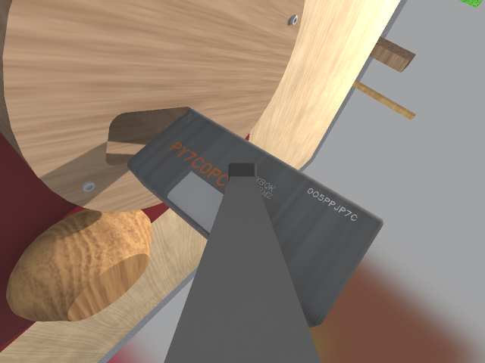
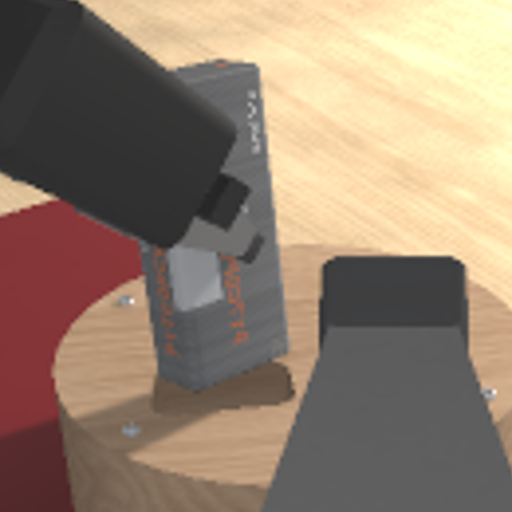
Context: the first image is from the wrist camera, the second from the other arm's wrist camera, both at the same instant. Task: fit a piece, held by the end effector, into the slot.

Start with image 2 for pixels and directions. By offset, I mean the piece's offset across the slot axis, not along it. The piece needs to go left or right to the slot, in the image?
Left

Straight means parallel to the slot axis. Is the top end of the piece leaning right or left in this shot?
Left.

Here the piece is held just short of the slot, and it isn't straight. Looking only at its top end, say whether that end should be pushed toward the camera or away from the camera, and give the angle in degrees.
Toward the camera, 8°

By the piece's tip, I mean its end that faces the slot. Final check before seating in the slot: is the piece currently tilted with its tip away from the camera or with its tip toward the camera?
It is tilted with its tip 8° toward the camera.

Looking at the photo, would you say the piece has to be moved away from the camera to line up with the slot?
Yes

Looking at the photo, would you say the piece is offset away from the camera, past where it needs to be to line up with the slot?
No

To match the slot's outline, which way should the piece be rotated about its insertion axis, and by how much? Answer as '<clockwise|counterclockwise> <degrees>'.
clockwise 35

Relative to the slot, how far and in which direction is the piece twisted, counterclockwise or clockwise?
It's twisted 35° counterclockwise.

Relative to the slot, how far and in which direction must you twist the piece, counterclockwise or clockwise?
Twist it 35° clockwise.
